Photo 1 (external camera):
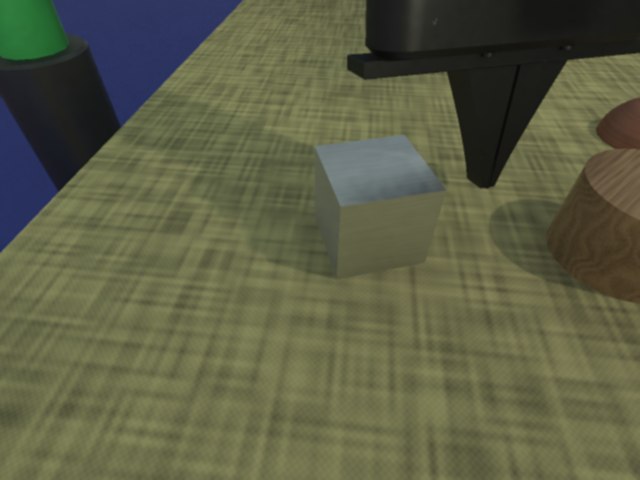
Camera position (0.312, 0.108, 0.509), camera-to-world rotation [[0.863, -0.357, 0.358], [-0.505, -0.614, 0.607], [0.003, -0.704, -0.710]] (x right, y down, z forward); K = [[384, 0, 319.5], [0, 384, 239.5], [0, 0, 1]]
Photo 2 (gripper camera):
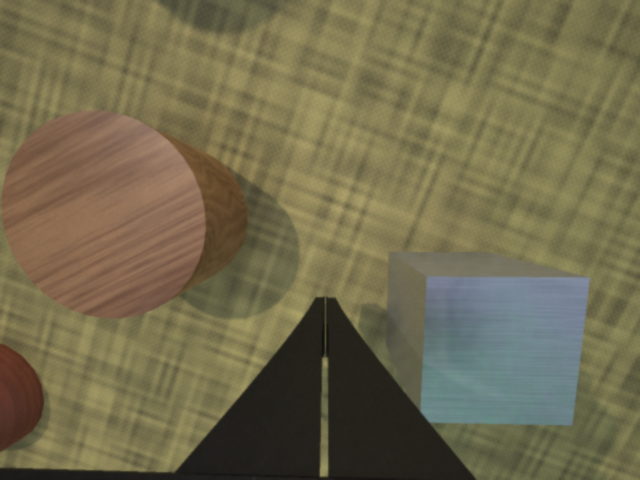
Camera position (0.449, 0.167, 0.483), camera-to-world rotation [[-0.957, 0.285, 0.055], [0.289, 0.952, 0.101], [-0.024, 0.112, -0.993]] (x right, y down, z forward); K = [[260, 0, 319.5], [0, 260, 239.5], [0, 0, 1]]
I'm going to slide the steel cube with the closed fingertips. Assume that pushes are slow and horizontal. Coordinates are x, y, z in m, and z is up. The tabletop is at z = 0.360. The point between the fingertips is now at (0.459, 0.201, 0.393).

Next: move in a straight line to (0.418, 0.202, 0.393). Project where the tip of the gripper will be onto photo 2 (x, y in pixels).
(439, 283)

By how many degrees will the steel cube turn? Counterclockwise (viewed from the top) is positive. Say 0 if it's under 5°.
-15

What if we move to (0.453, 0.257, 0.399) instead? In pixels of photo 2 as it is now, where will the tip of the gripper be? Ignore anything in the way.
(388, 457)
